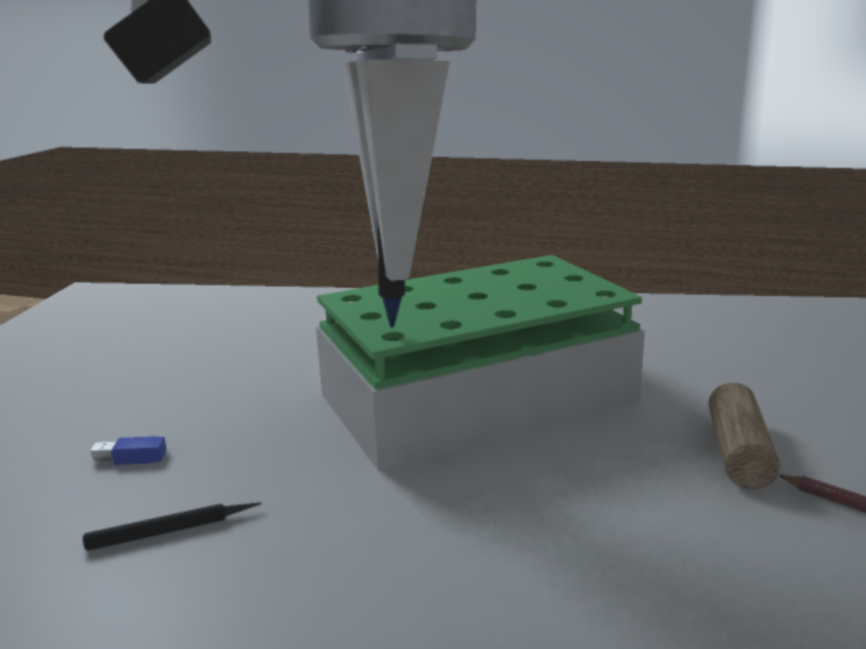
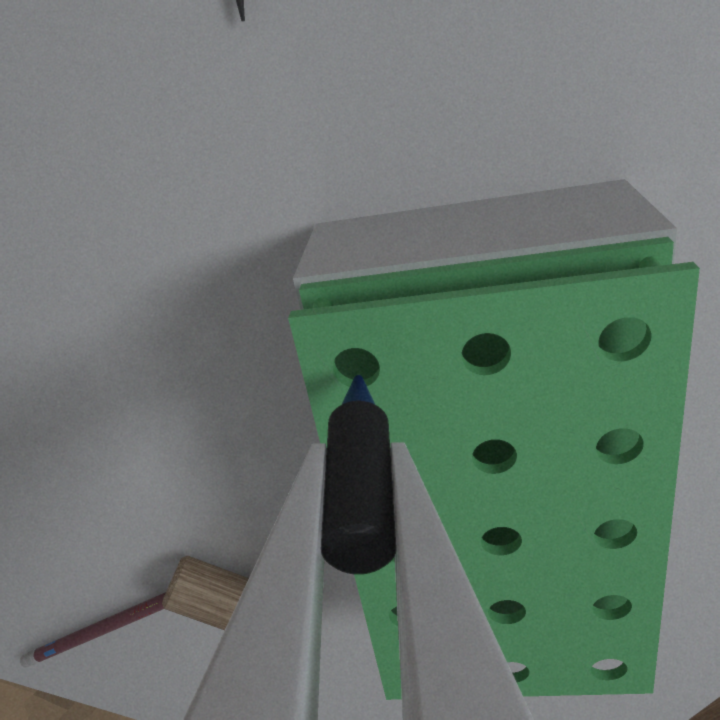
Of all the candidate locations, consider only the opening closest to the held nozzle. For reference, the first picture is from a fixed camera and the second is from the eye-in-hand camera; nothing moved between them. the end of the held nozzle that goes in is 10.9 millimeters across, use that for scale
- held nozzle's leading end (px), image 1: (392, 327)
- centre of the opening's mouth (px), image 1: (393, 336)
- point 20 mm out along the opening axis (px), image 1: (391, 300)
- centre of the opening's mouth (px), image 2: (356, 368)
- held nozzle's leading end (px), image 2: (358, 378)
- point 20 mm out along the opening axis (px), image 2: (349, 414)
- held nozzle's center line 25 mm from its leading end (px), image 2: (358, 446)
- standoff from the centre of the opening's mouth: 4.8 mm
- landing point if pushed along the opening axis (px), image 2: (359, 368)
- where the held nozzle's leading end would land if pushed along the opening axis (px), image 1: (392, 335)

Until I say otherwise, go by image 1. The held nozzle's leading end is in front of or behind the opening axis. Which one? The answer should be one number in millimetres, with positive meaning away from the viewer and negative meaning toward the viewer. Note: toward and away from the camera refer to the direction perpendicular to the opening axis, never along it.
0.9

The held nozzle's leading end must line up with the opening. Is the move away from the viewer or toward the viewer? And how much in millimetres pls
0.9 mm toward

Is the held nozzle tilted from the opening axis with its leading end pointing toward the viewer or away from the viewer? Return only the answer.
toward

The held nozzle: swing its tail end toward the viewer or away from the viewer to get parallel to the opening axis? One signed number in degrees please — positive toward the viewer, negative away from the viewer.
5

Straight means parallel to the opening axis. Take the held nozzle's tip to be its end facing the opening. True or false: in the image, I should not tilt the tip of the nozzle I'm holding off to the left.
True

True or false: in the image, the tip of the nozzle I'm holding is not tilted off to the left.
False

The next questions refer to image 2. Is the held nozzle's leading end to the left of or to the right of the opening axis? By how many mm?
0.9 mm right

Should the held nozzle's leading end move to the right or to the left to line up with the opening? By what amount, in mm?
0.9 mm left
